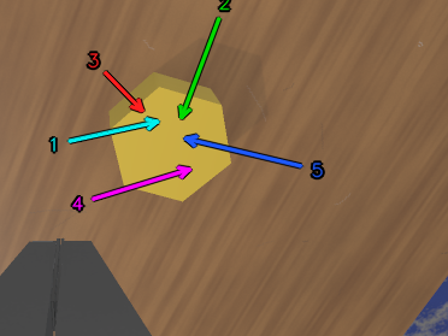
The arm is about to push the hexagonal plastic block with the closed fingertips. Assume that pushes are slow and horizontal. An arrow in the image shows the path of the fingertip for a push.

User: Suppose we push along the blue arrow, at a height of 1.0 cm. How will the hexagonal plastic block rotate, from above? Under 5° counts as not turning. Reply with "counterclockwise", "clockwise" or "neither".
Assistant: neither
